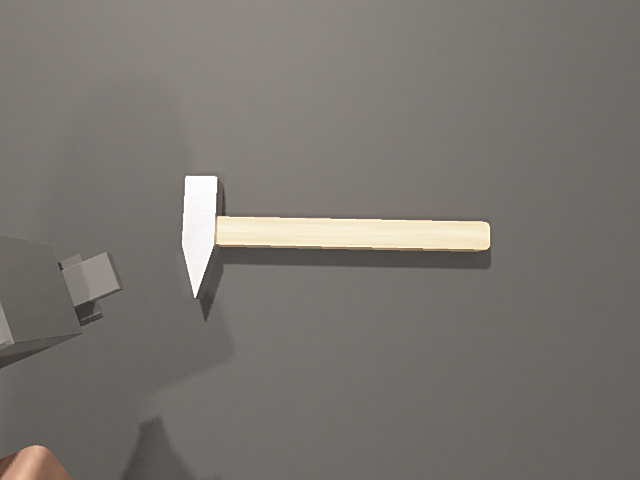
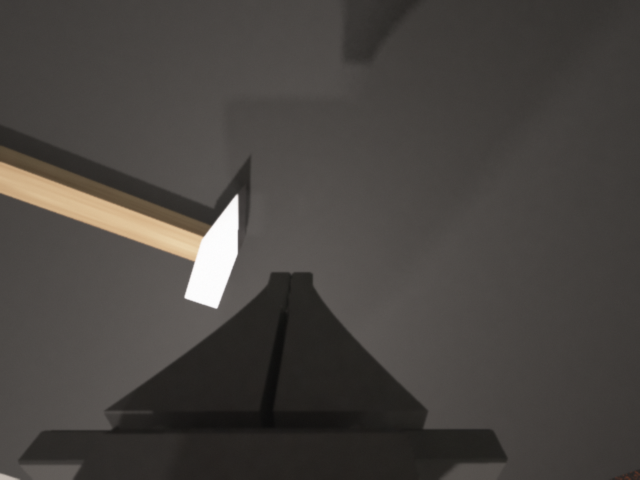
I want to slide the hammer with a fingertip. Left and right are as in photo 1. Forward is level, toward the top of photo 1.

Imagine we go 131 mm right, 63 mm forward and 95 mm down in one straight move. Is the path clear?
No
